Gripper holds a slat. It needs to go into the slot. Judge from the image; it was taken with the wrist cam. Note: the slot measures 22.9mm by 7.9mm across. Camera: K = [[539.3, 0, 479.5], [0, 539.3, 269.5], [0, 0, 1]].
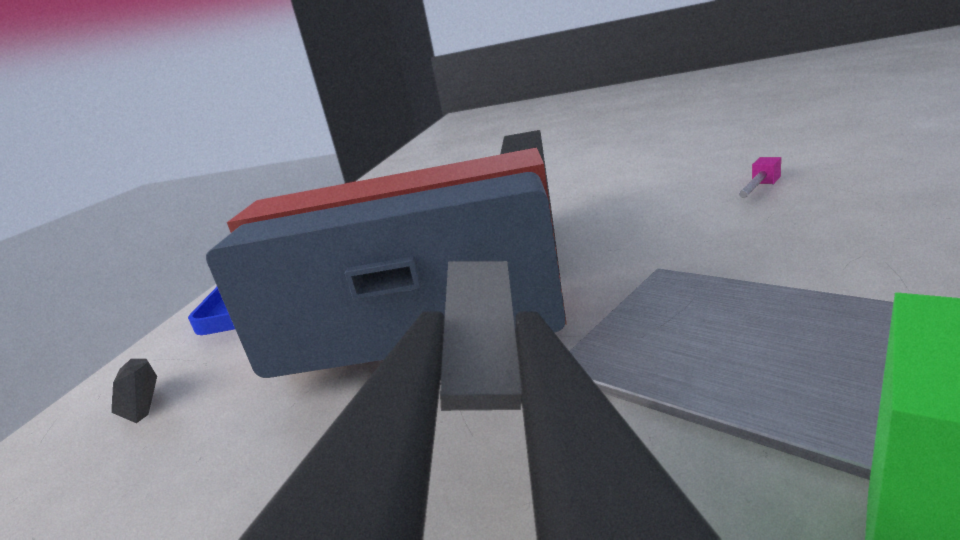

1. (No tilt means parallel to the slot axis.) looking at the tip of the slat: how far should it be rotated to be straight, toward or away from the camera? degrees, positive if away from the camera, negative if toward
+8°
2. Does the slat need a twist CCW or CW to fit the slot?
It needs an 11° twist CCW.
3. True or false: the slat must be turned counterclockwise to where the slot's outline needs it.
True
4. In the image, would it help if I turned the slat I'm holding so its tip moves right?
Yes
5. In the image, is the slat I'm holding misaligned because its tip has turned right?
No
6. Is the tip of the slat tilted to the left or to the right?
The tip is tilted to the left.
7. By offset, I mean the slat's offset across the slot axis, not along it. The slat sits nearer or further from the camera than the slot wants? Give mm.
Nearer, 18 mm.
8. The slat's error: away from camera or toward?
Toward the camera.
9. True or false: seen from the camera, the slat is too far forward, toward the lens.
True
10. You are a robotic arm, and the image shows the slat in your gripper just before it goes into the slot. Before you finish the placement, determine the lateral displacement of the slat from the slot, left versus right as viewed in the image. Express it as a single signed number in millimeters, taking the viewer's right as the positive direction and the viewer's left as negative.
+33 mm
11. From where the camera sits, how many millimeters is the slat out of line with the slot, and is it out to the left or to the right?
33 mm, to the right
